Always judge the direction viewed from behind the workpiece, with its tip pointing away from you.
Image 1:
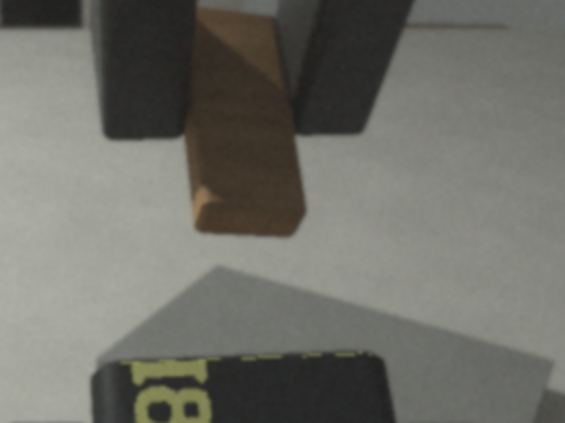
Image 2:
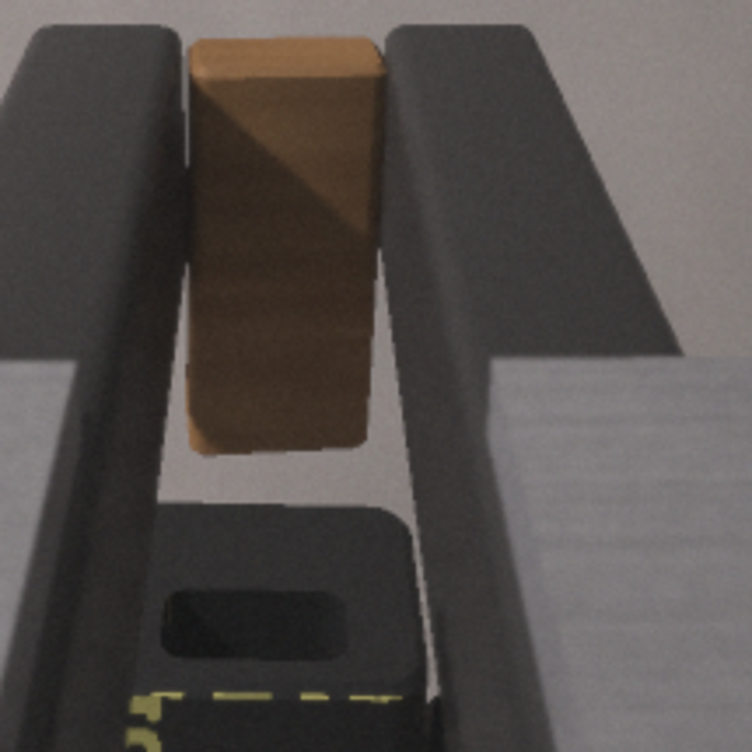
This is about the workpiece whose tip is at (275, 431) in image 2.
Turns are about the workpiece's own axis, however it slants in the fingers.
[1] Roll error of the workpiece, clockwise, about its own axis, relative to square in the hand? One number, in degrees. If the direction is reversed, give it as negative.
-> -7
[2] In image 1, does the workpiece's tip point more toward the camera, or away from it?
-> toward
